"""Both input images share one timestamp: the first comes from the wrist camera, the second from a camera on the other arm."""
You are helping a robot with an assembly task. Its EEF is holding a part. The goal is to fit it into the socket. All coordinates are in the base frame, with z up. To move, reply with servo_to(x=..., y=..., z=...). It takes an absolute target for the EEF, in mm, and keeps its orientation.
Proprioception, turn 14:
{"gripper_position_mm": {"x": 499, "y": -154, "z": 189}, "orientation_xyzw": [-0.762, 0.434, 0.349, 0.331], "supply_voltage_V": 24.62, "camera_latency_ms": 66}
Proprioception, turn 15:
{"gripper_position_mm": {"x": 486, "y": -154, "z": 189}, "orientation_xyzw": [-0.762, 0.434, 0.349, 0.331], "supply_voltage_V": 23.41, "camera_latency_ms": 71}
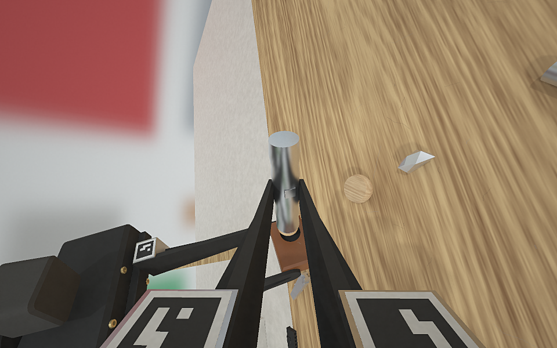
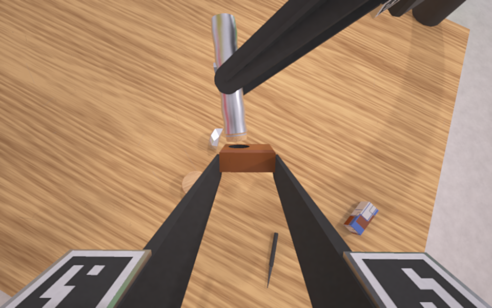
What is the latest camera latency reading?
71 ms
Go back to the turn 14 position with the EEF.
servo_to(x=499, y=-154, z=189)
